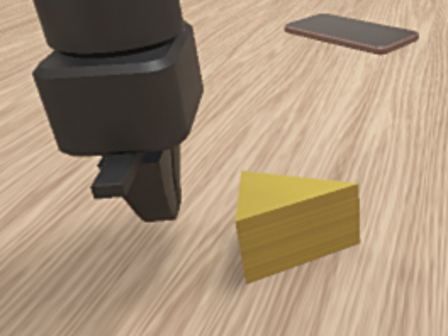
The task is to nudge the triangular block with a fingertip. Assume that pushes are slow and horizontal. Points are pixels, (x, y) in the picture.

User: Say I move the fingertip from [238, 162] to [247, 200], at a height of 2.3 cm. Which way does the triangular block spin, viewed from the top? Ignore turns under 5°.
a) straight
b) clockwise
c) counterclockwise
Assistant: c
